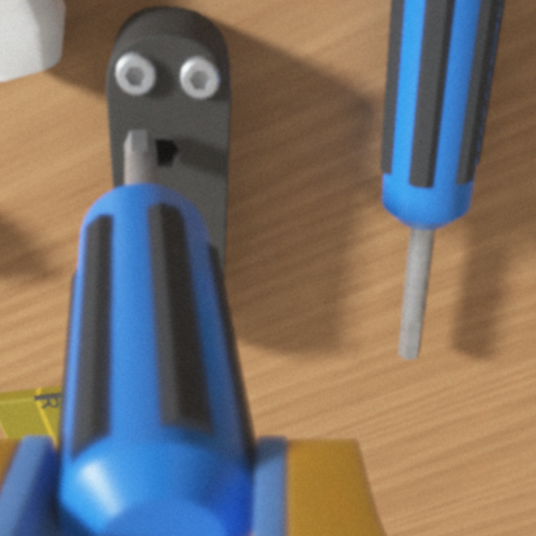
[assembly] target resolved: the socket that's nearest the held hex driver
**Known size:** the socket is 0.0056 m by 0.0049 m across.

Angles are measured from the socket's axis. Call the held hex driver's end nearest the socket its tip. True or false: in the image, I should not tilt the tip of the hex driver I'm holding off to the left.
True
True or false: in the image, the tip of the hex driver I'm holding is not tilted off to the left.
False
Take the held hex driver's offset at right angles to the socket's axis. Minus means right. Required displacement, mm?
-4.1 mm
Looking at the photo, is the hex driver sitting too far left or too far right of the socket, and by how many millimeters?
Too far left, 4.1 mm
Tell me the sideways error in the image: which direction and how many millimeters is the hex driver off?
Left, 4.1 mm
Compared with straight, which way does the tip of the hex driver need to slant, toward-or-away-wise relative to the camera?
Toward the camera
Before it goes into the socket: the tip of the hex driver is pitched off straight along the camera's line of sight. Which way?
Away from the lens
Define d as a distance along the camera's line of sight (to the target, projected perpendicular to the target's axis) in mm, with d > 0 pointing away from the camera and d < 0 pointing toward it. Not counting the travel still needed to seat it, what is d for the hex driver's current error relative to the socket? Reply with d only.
-2.5
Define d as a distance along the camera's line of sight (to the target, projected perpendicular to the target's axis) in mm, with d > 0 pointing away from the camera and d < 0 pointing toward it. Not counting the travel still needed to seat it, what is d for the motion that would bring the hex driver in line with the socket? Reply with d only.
2.5
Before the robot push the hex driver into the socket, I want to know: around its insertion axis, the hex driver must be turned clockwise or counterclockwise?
Clockwise
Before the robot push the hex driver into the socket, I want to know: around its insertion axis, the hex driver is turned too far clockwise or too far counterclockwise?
Too far counterclockwise
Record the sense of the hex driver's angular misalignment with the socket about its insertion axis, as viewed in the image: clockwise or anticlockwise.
anticlockwise
